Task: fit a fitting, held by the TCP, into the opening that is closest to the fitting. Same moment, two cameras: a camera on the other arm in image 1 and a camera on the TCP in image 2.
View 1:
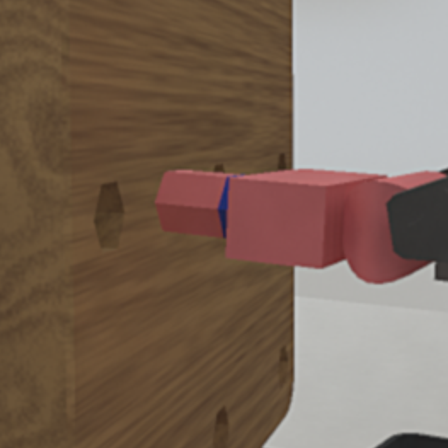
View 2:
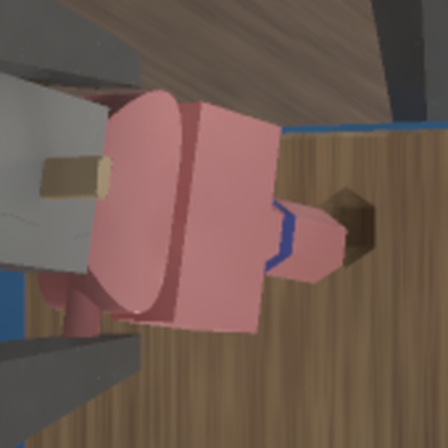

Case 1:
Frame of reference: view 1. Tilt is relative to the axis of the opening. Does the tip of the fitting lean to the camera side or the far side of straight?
It leans to the far side, by 9°.
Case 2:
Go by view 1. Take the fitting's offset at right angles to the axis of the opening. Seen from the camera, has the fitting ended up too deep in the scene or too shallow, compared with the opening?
Too deep
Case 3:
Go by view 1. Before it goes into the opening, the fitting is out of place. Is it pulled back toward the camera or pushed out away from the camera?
Pushed out
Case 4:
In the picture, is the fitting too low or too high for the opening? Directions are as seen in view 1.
It's too high in the picture.
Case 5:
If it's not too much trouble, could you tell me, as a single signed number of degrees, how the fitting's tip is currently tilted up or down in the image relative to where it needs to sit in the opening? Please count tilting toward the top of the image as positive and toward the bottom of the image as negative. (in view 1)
+4°
